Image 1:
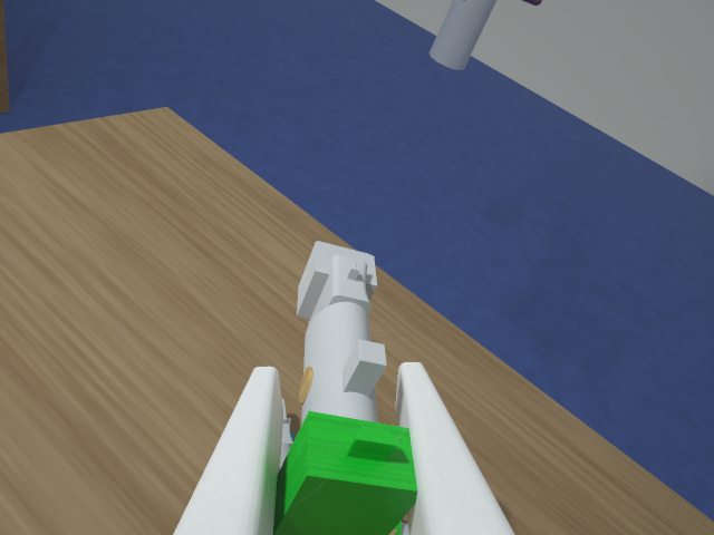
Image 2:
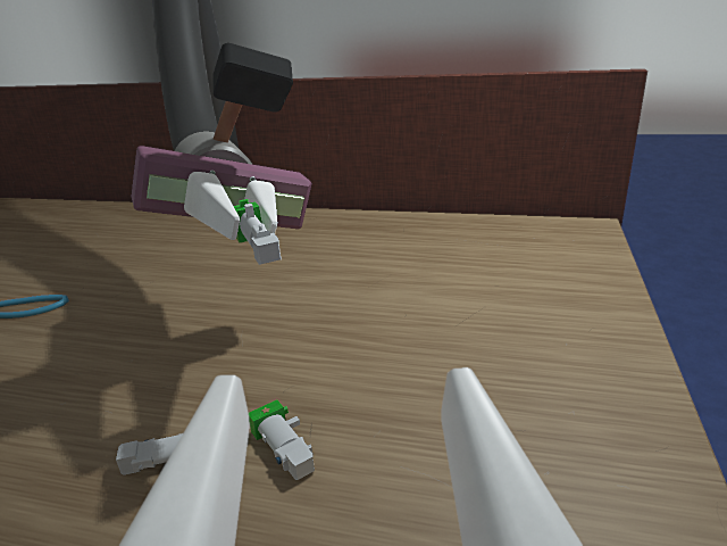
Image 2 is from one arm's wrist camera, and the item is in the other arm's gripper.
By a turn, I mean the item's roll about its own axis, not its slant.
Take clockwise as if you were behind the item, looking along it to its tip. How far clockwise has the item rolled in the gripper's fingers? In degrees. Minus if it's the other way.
19

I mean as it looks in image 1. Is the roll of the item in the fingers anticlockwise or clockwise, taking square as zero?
clockwise

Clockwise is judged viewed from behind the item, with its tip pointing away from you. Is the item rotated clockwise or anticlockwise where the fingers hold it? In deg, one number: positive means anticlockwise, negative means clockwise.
-19

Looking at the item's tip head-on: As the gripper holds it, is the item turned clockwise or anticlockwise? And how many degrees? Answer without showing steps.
19° anticlockwise
